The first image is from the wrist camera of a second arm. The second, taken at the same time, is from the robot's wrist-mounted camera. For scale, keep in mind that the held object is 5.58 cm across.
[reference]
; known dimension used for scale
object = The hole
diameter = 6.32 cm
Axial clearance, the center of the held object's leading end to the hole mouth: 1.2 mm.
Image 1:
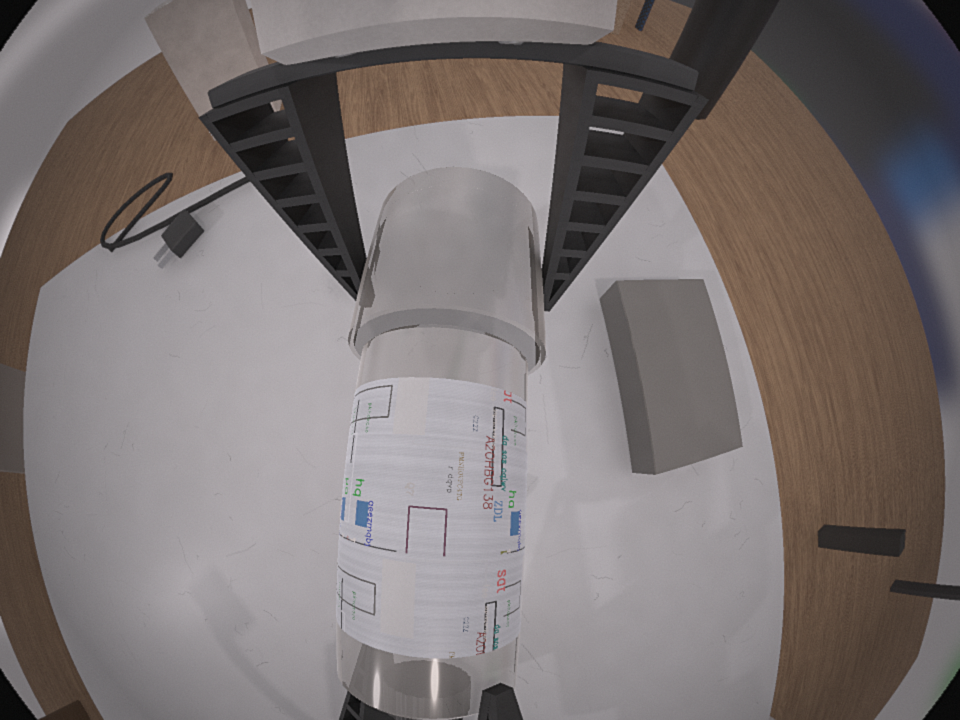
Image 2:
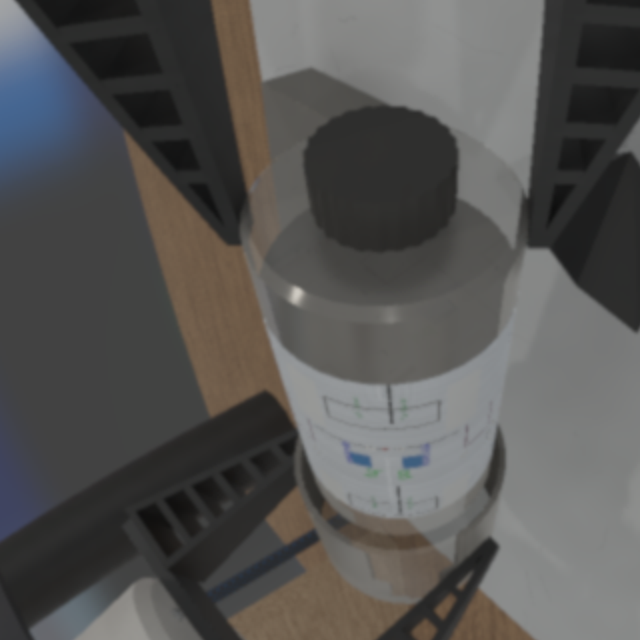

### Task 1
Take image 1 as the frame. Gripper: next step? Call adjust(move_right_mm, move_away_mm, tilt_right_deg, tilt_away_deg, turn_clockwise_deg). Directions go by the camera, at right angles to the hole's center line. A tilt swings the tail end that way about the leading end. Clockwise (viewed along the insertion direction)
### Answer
adjust(0.3, -0.4, 0, 0, 0)
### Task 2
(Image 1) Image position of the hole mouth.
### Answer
(446, 356)
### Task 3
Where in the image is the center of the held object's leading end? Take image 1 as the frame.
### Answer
(444, 360)
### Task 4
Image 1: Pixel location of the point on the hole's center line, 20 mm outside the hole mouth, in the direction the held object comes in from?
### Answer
(441, 414)
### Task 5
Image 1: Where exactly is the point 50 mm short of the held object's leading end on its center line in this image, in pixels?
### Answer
(433, 512)
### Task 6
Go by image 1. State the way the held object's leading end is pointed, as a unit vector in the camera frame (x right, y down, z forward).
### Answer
[0.04, -0.92, 0.38]
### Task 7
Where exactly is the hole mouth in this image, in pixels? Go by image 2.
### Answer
(399, 455)
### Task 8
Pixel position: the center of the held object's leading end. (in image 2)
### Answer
(401, 453)
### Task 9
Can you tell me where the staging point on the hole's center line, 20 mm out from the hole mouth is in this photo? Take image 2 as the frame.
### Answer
(396, 424)
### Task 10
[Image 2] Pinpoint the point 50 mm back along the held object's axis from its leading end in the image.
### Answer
(394, 365)
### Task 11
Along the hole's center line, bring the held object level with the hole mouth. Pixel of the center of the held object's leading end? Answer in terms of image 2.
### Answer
(401, 455)
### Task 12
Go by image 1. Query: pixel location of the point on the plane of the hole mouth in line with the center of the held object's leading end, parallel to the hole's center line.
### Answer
(445, 357)
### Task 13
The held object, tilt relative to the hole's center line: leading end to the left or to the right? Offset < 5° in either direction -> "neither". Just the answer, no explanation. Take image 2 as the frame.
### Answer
neither
